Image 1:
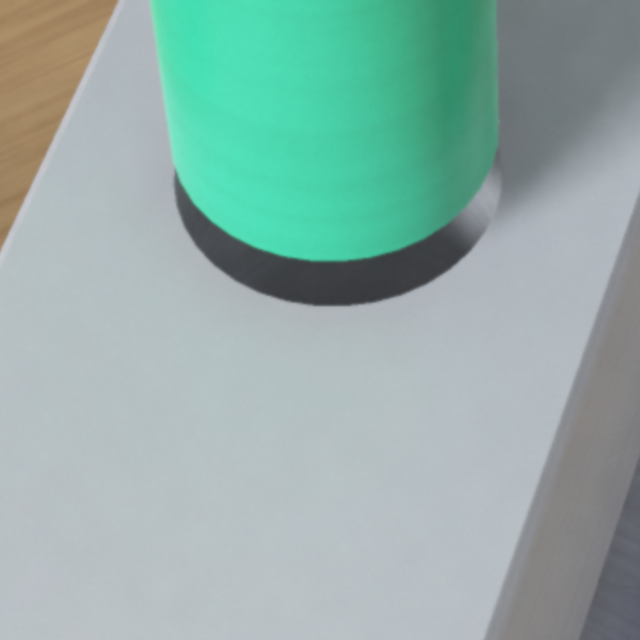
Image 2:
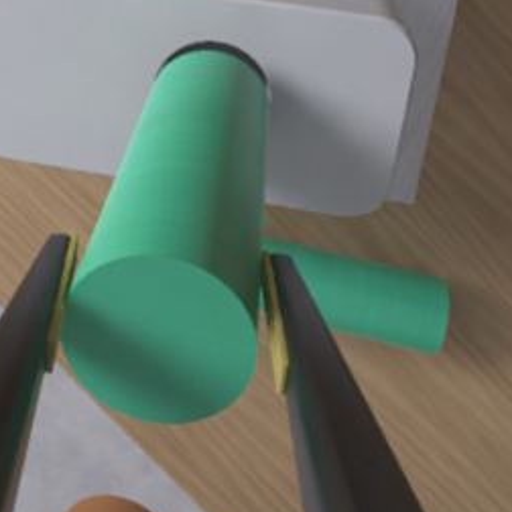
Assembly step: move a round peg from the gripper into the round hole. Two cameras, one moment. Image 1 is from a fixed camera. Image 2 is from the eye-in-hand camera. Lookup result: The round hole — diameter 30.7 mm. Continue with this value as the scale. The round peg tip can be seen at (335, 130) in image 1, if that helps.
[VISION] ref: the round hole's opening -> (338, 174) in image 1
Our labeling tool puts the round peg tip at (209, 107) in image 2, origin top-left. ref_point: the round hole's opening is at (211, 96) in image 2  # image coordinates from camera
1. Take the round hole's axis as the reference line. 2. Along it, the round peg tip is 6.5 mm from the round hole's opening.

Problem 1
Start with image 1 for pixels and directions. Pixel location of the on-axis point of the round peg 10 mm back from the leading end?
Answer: (329, 59)
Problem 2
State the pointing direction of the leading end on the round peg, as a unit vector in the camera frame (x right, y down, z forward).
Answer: [-0.03, 0.55, 0.84]
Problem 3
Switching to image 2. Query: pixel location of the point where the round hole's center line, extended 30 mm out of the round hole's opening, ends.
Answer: (199, 149)
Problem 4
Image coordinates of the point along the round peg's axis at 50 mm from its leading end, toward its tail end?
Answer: (185, 213)
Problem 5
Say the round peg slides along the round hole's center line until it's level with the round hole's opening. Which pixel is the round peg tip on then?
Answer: (211, 96)
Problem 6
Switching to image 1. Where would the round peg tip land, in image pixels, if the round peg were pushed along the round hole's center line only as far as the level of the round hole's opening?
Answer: (338, 174)
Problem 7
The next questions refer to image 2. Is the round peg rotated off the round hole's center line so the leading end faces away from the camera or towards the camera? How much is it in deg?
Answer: 0 deg
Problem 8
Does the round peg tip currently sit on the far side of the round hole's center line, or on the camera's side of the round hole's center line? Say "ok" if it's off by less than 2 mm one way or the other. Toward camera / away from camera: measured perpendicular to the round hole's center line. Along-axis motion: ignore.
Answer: ok
